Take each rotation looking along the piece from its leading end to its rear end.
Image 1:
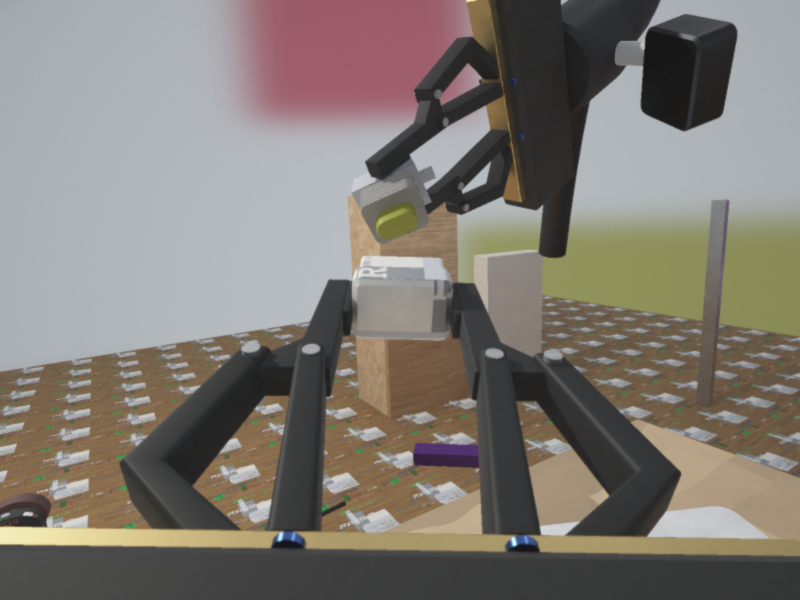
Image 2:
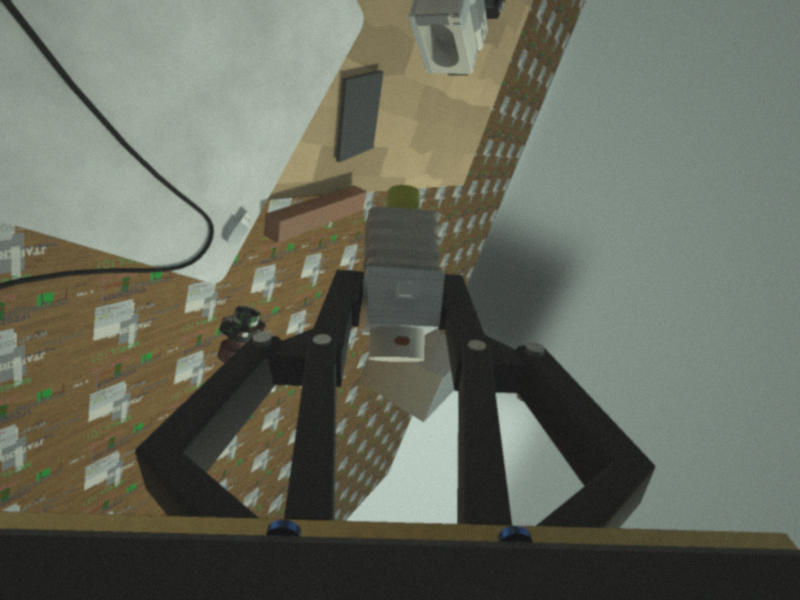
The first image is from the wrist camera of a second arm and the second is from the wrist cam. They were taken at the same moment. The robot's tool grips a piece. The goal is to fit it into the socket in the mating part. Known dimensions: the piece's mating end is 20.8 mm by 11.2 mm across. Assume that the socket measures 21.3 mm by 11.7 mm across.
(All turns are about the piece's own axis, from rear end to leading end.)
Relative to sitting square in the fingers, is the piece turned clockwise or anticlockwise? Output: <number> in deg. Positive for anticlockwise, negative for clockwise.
6
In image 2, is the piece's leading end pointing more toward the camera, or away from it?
Away
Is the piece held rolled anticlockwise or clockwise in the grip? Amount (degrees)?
Anticlockwise, 6°
